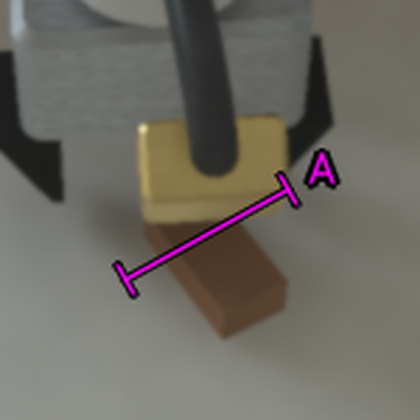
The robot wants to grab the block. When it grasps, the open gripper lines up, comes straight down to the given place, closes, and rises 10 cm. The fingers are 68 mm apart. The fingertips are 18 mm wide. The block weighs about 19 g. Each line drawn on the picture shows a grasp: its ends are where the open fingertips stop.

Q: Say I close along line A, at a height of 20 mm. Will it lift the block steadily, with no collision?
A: No
